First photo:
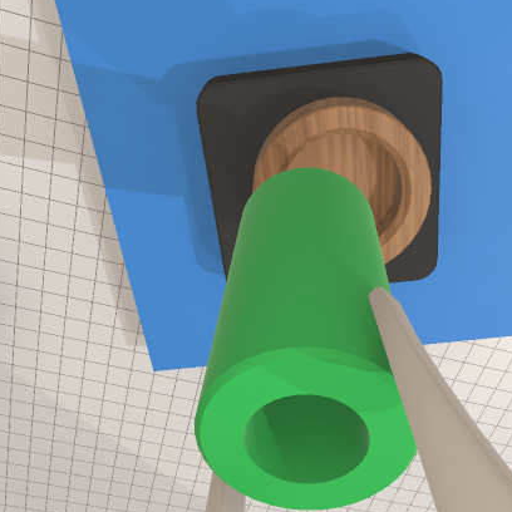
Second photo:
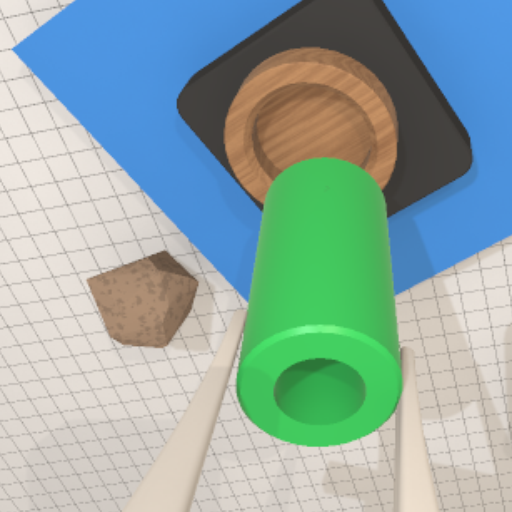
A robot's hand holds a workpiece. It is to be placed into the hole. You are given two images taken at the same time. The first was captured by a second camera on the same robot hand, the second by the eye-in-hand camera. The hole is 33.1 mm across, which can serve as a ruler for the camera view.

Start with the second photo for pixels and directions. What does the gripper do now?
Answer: Tilt the workpiece's rear end 5° left, pivoting on its tip. Shift the workpiece 8 mm left and 7 mm toward the camera. Then slide it straight in.
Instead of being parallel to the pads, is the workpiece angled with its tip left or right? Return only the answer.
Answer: Left
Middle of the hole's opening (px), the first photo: [341, 198]
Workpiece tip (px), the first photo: [307, 231]
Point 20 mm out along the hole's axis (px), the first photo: [351, 226]
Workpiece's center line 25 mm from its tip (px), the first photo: [306, 287]
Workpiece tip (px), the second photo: [325, 212]
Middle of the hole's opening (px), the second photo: [310, 146]
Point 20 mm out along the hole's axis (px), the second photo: [301, 180]
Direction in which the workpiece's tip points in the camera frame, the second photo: [-0.08, -0.56, 0.82]
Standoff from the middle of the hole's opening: 21 mm
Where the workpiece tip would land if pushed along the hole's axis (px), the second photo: [332, 175]
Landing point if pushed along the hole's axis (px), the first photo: [302, 202]
